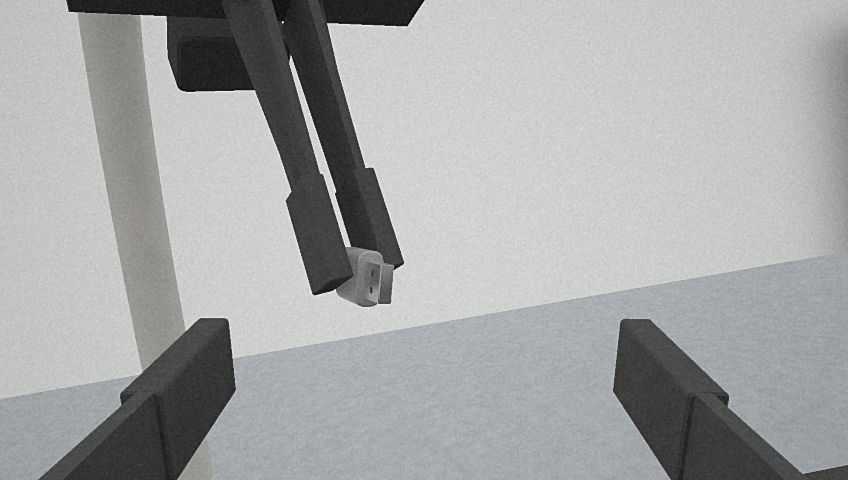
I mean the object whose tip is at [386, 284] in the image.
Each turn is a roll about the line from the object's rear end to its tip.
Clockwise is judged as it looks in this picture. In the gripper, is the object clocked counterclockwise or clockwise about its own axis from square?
Clockwise

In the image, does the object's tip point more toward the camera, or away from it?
Toward

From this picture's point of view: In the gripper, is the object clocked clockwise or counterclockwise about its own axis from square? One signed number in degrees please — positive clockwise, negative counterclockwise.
13
